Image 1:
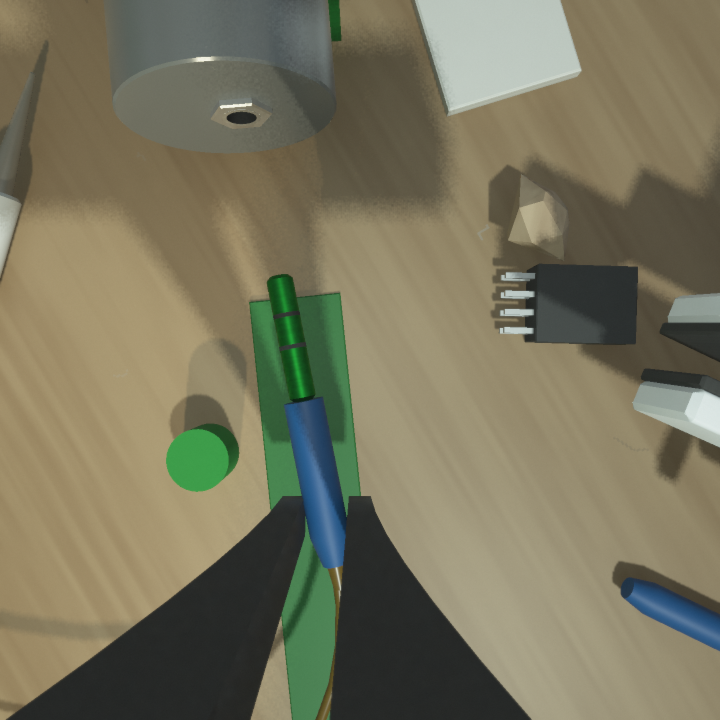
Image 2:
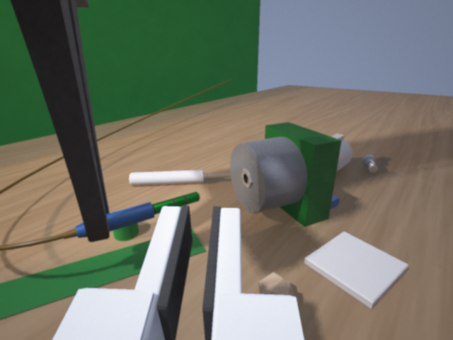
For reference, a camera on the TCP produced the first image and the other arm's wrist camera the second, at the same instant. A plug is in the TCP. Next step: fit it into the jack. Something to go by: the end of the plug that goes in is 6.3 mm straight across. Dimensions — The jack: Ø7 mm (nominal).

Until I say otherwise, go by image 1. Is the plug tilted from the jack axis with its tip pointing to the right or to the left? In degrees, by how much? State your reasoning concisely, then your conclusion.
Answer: Tip at x=278, y=276
50 mm back along its center line: x=319, y=483
If it were straight, that would be at x=296, y=487
The difference has a component of 23.0 px to the right
At about 4.25 px/mm, that's 23.0 / 4.25 = 5.4 mm
Its tail end leans asin(5.4 / 50) = 6° that way, so its tip points to the left
So: 6 deg left

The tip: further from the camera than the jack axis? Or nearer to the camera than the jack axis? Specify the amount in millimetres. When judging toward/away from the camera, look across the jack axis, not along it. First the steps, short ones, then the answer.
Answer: Image 1: tip at x=278, y=276, jack at x=241, y=117
Image 2: tip at x=198, y=196, jack at x=245, y=178
Let g be the gap along the axis, d the offset away from image 1's camera, and s the offset to the right in image 1
s ≈ 5.5 mm
In image 1 it looks 34.6 mm out along the axis: 0.92 g + 0.39 d - 0.01 s = 34.6
In image 2 it looks 4.3 mm across the axis (down is positive): 0.8 d + 0.6 s = 4.3
Solving: g = 37.1 mm, d = 1.2 mm
So: 1.2 mm further
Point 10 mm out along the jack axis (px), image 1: x=245, y=160
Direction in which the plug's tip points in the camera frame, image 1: [-0.19, -0.98, -0.01]
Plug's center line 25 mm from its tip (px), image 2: x=160, y=207
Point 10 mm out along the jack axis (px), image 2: x=233, y=181
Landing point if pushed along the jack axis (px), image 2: x=249, y=184
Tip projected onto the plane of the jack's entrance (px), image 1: x=265, y=119
